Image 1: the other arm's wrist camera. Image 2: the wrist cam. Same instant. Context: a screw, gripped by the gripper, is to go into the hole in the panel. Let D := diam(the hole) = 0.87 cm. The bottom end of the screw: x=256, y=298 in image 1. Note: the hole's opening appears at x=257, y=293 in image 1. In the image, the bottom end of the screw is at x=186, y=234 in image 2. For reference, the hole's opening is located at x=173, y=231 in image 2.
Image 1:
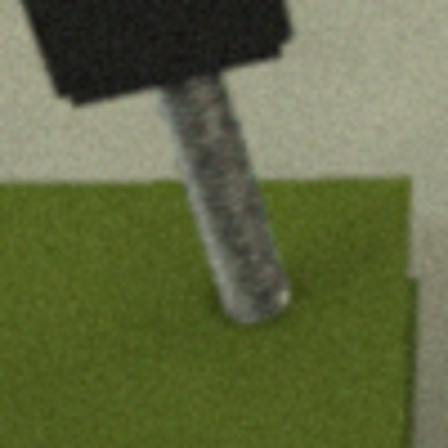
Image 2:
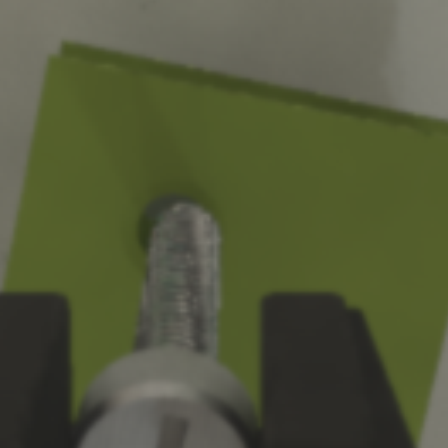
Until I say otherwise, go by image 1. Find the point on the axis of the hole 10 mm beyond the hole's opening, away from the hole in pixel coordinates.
x=248, y=236
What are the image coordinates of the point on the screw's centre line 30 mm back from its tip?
x=199, y=115
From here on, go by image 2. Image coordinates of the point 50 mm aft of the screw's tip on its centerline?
x=166, y=439
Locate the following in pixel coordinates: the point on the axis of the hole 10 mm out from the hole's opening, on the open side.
x=173, y=252
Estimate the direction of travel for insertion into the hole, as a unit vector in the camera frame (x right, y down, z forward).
[-0.05, -0.13, 0.99]
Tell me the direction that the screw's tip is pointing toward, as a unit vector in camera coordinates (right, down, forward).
[0.00, -0.24, 0.97]
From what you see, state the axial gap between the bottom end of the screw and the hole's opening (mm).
1 mm
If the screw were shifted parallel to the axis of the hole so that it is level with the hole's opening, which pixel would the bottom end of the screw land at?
x=186, y=232
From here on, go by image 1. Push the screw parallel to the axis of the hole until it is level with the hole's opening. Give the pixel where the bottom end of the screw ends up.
x=257, y=303
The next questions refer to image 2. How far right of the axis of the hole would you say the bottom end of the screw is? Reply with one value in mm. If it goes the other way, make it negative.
2
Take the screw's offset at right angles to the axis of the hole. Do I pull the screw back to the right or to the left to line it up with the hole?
left
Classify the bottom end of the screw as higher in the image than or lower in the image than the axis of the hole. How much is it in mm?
0 mm
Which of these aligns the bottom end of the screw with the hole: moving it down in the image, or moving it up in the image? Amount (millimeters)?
0 mm
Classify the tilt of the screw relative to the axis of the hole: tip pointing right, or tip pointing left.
Right
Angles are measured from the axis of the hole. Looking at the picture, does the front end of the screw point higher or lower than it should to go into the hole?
higher
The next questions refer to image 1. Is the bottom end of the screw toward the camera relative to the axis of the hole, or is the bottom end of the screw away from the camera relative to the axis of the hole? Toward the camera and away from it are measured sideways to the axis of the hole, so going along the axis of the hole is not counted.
Toward
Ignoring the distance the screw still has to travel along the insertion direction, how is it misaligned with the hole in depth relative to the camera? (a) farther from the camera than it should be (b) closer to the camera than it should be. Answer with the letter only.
b
